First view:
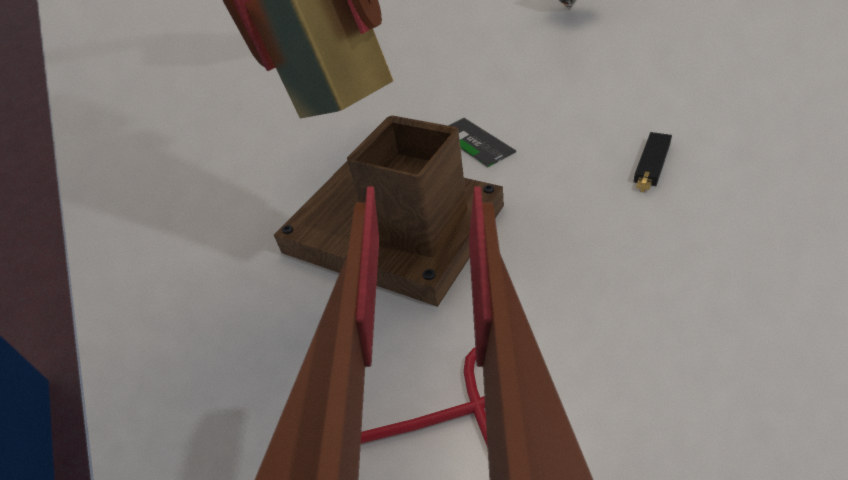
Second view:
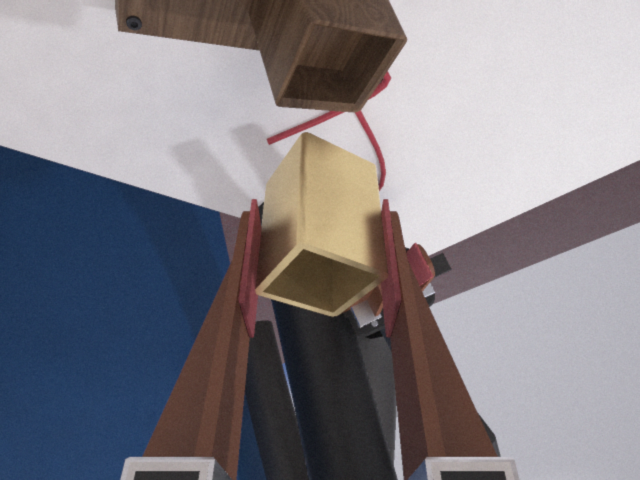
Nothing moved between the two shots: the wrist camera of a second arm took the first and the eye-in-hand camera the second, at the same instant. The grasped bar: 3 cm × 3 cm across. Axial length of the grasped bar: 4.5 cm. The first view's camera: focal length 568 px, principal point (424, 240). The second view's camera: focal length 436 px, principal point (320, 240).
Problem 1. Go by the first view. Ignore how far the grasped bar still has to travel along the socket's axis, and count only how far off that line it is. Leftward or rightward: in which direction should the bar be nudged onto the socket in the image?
Rightward

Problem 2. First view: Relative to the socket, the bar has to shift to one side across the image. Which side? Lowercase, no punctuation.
right

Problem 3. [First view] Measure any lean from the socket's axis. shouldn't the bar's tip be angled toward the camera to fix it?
no

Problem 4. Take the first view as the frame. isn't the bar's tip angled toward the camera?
yes

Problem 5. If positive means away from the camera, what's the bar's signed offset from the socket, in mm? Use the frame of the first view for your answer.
-9.0 mm

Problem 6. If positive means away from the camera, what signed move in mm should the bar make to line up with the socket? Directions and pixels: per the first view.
+9.0 mm

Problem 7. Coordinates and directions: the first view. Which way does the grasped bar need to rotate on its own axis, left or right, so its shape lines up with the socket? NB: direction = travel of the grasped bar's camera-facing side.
Right

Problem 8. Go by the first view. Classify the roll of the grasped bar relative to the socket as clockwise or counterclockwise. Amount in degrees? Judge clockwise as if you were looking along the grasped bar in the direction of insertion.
9.4° clockwise

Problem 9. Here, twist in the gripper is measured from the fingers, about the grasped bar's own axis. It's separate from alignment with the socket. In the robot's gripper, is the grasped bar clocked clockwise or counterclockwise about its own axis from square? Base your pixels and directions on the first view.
Clockwise
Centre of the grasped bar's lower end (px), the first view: (346, 99)
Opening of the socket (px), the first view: (403, 143)
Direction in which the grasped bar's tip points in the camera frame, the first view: [0.36, 0.84, 0.40]
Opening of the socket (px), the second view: (339, 73)
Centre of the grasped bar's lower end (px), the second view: (319, 176)
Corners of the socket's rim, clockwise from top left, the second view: (316, 28), (398, 43), (356, 107), (283, 101)
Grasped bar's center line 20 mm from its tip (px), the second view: (319, 218)
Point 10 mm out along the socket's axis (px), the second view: (347, 94)
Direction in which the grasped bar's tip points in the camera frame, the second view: [0.00, -0.79, 0.62]
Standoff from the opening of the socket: 31.6 mm
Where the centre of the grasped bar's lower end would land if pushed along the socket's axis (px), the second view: (297, 108)
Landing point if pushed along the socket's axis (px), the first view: (363, 164)
